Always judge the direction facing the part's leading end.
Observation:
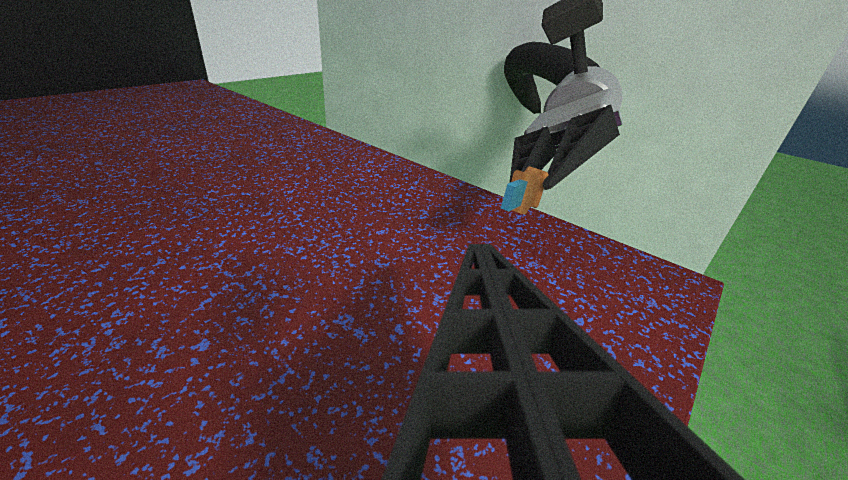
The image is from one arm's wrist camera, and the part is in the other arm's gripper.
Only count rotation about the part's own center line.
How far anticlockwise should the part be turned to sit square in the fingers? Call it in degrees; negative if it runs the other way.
32

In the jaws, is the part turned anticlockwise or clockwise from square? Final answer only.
Clockwise
